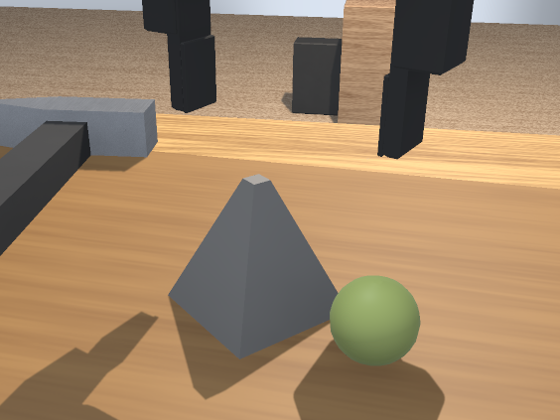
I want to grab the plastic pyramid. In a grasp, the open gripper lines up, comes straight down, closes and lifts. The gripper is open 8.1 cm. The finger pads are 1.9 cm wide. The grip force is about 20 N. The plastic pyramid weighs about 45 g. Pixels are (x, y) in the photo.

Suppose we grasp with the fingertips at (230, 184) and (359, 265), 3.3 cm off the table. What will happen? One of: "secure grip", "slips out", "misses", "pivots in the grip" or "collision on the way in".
secure grip
